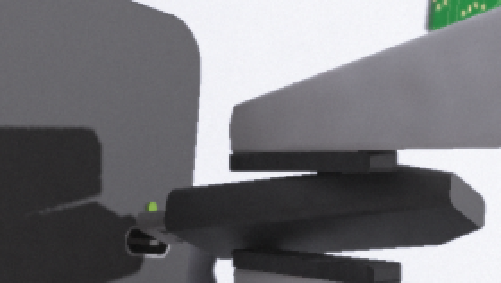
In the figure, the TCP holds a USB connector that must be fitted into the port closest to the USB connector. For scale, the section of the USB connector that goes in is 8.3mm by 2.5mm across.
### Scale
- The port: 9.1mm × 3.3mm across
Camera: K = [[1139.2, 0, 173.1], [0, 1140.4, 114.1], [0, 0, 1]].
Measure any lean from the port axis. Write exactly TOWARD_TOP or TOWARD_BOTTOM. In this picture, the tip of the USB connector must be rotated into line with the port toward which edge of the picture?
TOWARD_TOP

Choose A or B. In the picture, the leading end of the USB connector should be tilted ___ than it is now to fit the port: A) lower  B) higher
B

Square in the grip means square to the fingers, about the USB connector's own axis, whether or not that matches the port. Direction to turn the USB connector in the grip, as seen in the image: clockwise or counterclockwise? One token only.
counterclockwise

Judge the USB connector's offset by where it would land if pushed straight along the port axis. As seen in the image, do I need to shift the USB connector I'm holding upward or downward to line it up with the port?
downward

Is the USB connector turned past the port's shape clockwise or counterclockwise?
clockwise
